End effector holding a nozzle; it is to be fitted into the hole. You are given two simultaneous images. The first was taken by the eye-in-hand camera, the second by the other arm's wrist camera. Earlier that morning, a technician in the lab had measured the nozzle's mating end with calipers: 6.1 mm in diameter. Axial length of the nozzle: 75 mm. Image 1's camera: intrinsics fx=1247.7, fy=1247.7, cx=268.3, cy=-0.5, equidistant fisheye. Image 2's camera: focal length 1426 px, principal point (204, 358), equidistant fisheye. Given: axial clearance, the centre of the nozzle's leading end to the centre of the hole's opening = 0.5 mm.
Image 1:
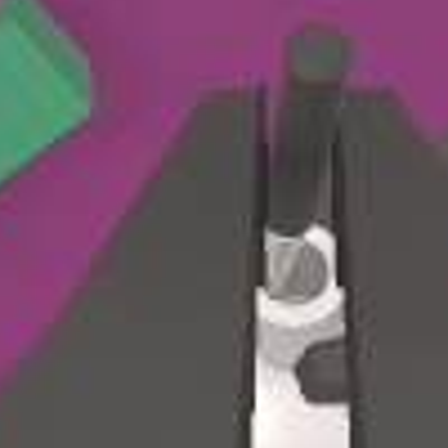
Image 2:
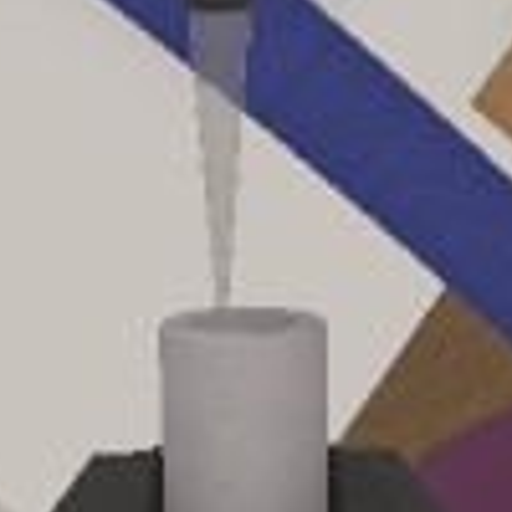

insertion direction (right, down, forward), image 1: [0.03, 0.50, 0.86]
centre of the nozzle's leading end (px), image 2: (222, 309)

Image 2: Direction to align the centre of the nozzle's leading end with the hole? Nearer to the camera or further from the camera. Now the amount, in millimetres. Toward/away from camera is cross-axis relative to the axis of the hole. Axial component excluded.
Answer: nearer, 3.7 mm
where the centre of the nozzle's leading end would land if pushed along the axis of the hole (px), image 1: (275, 292)
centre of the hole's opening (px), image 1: (294, 272)
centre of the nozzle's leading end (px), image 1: (274, 291)
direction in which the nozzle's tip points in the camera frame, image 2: [0.01, 0.96, 0.29]
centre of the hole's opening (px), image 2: (243, 320)
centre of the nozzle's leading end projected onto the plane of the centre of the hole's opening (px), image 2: (222, 314)

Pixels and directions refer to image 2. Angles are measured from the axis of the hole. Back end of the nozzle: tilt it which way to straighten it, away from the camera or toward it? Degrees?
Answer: Away from the camera, 5°

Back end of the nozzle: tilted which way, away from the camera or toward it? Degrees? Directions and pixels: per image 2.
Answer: Toward the camera, 5°
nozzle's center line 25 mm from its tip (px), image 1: (285, 231)
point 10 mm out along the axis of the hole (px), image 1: (293, 251)
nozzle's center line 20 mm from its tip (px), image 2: (219, 116)

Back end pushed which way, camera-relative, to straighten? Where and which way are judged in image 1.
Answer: Toward the camera.

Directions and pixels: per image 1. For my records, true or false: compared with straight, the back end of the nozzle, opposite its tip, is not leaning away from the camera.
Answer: False
